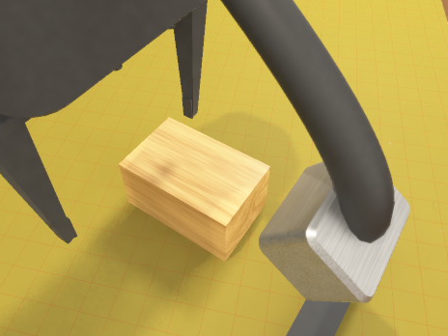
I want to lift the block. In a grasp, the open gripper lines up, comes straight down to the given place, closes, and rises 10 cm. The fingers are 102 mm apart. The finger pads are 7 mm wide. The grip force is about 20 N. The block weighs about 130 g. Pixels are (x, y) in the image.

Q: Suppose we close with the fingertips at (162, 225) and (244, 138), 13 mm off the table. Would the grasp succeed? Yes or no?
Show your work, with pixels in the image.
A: Way in: clear.
The fingers overlap it by 33 mm from their tips.
Width at the pads: 54 mm
Once gripped, the pads press on it head-on.
Weight: about 130 g
Center of mass: (195, 185), 2 mm horizontally from the middle of where it's gripped
The pads can hold that.
Answer: Yes
